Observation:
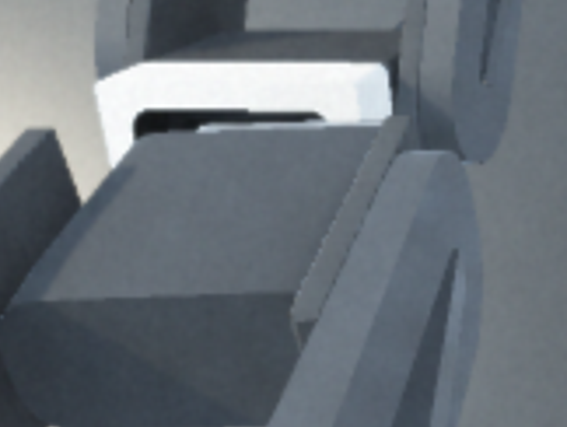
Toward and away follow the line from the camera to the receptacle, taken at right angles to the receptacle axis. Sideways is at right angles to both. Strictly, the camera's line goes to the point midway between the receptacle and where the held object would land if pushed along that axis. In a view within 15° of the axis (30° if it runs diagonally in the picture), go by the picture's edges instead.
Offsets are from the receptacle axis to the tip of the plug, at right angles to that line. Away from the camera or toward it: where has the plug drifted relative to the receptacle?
Toward it
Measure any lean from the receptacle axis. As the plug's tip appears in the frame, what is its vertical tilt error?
Tip tilted up
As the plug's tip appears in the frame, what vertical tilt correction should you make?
Tip tilted down
